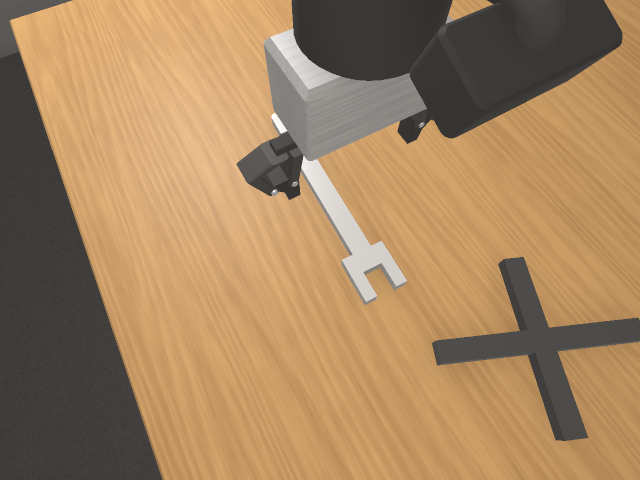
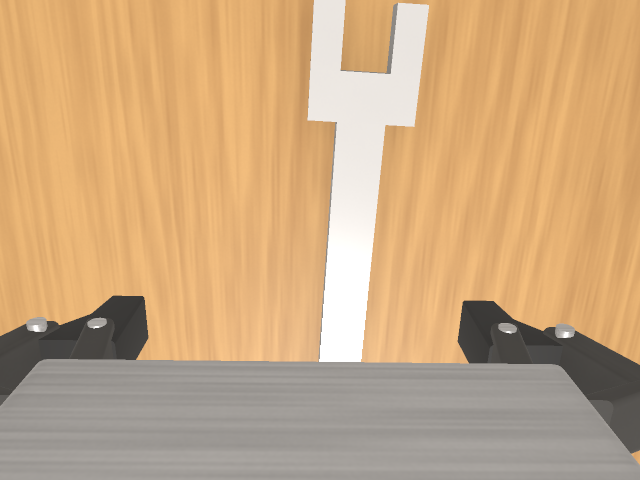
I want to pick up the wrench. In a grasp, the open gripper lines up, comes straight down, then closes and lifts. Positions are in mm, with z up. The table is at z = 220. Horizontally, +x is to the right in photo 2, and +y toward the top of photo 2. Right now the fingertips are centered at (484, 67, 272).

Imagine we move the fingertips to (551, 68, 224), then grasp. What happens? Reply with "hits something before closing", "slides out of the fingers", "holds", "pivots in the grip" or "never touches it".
hits something before closing
